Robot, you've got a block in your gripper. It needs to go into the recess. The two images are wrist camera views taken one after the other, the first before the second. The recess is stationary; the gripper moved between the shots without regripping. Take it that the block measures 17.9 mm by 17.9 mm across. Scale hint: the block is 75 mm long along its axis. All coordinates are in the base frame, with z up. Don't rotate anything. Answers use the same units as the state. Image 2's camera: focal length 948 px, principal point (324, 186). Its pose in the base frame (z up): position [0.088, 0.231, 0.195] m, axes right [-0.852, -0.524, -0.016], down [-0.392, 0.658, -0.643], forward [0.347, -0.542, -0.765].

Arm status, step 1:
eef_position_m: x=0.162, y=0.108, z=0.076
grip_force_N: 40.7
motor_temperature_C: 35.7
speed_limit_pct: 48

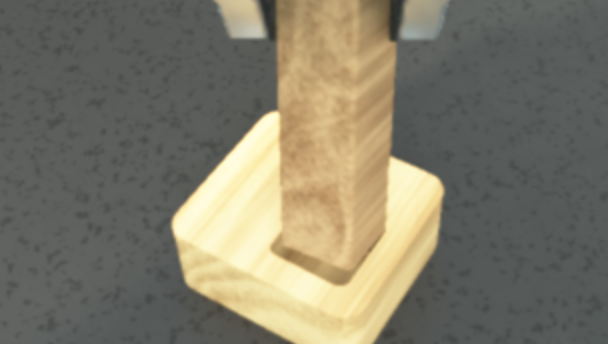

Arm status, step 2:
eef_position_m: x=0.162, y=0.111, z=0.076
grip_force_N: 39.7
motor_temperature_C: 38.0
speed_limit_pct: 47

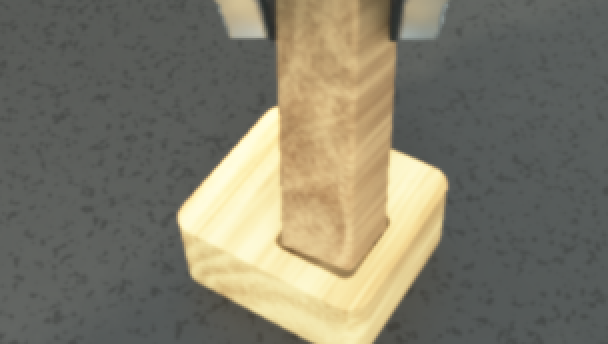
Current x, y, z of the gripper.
x=0.162, y=0.111, z=0.076
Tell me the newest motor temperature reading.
38.0 C
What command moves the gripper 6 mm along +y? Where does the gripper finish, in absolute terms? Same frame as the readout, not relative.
x=0.162, y=0.117, z=0.076
